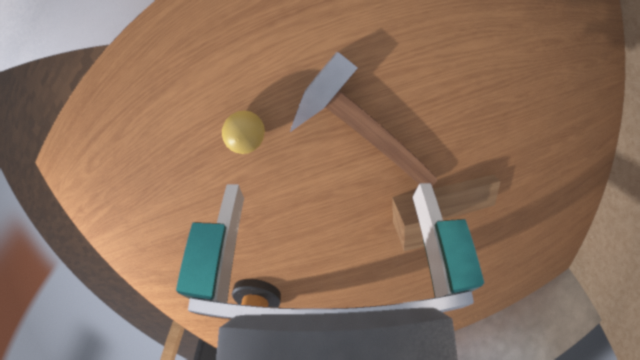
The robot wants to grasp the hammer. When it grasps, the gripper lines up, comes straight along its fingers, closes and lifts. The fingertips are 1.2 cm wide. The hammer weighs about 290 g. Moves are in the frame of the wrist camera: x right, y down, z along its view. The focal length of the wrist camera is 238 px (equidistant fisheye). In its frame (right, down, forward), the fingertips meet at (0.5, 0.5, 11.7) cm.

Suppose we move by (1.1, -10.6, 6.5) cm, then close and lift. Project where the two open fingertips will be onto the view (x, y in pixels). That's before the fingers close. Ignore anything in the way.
(286, 60) and (391, 63)

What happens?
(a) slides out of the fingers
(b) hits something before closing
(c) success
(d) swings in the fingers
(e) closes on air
e
